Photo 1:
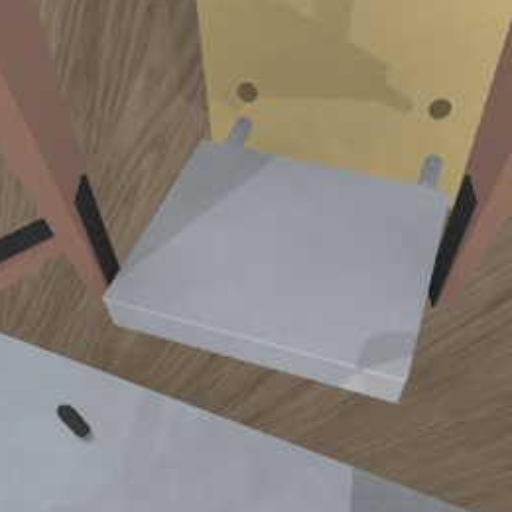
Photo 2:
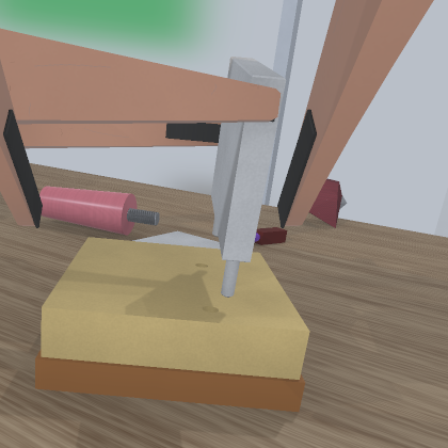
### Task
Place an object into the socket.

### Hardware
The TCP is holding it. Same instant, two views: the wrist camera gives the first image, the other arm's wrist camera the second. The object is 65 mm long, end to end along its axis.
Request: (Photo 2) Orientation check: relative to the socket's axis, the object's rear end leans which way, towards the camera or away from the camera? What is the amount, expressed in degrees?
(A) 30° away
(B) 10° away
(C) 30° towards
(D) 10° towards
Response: D
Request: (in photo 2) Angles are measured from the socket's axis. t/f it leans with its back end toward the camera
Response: true
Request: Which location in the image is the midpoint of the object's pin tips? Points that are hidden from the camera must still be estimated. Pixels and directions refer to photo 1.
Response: [336, 141]
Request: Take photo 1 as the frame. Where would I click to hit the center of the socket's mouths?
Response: [342, 100]
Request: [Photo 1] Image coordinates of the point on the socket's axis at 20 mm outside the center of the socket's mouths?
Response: [335, 151]
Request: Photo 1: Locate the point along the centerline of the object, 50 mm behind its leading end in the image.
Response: [273, 290]
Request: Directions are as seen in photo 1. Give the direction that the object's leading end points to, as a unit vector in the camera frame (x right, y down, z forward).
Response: [0.31, -0.81, 0.49]
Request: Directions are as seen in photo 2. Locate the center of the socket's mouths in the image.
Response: [205, 284]
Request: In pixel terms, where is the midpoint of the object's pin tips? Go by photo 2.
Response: [221, 261]
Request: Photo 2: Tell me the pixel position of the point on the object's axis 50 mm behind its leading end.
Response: [244, 119]
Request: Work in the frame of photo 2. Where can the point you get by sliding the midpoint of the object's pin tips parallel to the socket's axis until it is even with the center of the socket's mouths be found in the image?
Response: [218, 285]
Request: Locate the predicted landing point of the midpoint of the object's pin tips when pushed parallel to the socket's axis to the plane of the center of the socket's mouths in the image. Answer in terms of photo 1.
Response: [340, 118]
